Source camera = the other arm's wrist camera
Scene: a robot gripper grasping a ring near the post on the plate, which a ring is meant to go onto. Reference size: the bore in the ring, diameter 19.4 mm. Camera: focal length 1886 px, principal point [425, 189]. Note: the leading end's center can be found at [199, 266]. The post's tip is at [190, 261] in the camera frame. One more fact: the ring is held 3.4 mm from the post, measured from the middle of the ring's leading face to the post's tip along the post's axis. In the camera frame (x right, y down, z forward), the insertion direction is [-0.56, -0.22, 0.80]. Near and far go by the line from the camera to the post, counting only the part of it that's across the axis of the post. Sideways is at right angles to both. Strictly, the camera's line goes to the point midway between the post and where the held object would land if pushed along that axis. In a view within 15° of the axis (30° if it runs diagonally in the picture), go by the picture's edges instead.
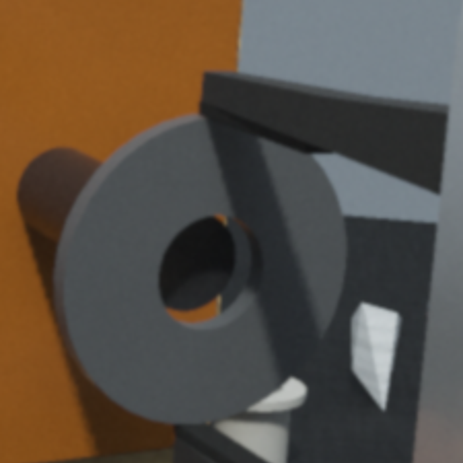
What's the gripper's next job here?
It's lined up and straight, so guide it straight on.

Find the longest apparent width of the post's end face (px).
104

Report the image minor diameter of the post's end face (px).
88

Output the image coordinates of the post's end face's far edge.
[228, 282]

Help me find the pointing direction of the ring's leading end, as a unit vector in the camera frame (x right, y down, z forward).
[-0.56, -0.21, 0.80]

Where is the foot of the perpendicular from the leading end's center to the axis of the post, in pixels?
[199, 266]

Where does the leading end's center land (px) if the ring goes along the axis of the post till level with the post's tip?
[190, 261]
